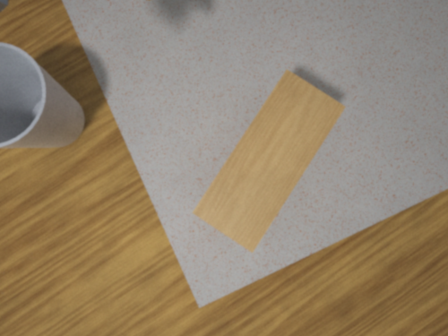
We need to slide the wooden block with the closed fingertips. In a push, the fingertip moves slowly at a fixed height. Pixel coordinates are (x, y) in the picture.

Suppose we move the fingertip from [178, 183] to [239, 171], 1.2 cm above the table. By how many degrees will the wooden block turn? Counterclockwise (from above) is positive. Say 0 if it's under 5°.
12
